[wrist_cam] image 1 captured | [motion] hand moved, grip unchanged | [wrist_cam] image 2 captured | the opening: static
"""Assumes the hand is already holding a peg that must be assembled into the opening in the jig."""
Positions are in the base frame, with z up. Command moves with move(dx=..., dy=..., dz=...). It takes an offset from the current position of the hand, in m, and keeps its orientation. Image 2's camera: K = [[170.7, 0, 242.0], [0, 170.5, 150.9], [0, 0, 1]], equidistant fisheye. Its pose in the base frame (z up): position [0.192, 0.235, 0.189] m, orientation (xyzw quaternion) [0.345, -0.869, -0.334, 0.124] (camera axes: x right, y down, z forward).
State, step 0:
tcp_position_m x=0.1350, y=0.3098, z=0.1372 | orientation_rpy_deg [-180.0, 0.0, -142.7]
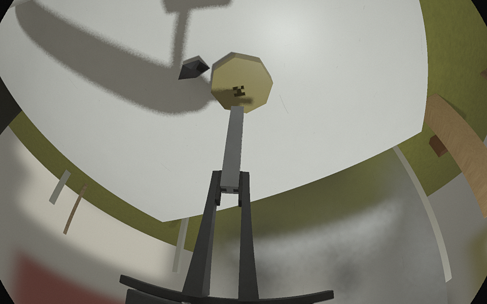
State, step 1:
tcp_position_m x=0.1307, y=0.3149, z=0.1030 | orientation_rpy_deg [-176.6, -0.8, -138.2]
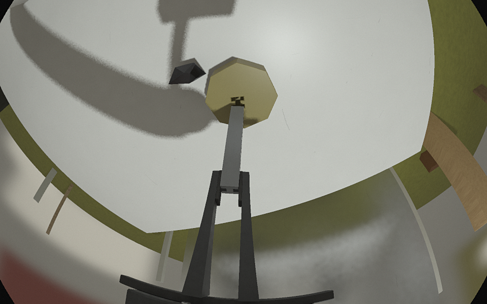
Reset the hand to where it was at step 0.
move(dx=0.0043, dy=-0.0051, dz=0.0342)
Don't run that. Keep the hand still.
move(dx=0.0000, dy=0.0000, dz=0.0000)
